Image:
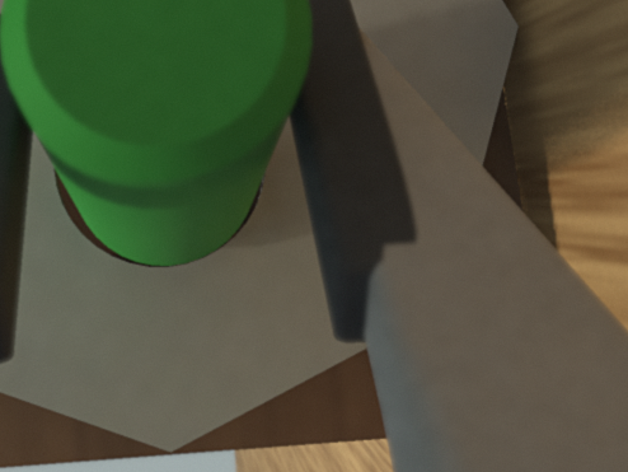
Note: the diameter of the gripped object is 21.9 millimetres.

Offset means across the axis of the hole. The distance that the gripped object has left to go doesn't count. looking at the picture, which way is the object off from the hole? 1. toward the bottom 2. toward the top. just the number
1
